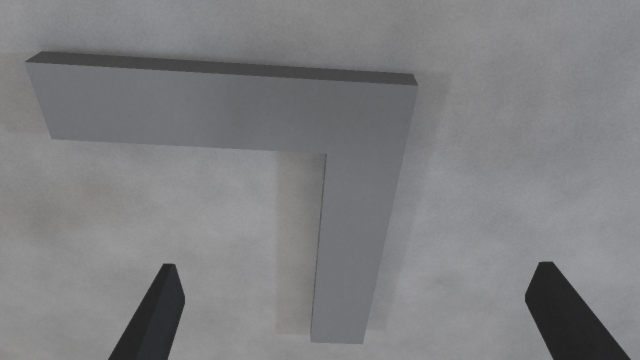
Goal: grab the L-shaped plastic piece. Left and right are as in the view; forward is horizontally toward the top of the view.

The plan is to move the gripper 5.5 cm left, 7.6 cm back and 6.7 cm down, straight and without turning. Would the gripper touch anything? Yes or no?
Yes

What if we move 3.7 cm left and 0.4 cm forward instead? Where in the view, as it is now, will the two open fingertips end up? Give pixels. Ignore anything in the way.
(38, 271) and (396, 269)

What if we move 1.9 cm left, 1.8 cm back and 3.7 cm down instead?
(166, 234) and (424, 233)

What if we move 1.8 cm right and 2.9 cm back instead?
(256, 341) and (562, 339)

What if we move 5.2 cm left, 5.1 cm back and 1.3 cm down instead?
(76, 346) and (335, 344)

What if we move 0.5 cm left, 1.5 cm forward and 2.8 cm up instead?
(103, 344) and (591, 341)

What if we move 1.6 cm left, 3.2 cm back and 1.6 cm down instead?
(165, 306) and (440, 304)

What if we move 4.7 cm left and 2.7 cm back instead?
(45, 339) and (354, 338)

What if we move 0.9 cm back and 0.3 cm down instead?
(189, 292) and (517, 290)
